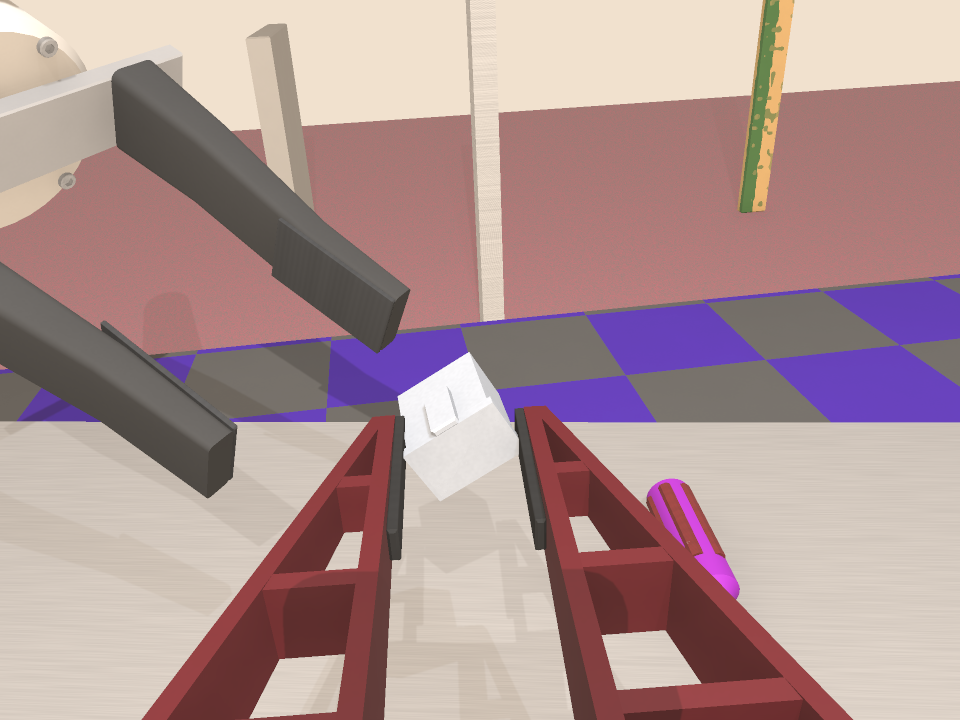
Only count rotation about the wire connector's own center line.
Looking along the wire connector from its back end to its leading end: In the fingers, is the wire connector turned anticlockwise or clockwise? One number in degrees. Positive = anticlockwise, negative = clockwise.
28
